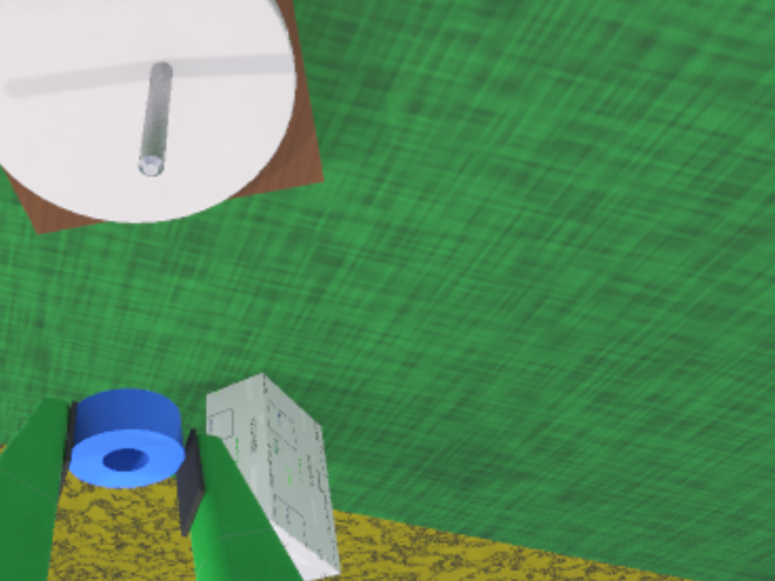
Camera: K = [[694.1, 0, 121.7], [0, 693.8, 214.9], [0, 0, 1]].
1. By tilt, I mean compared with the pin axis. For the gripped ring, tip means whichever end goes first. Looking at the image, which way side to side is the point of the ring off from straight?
Left
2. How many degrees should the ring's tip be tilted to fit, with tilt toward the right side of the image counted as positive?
8°
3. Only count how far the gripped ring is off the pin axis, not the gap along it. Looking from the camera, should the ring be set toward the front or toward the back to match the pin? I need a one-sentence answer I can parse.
It should be set toward the back.
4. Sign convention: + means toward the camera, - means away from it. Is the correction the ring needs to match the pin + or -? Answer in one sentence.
The correction is -.
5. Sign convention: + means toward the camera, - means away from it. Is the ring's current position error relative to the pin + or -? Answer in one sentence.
The error is +.
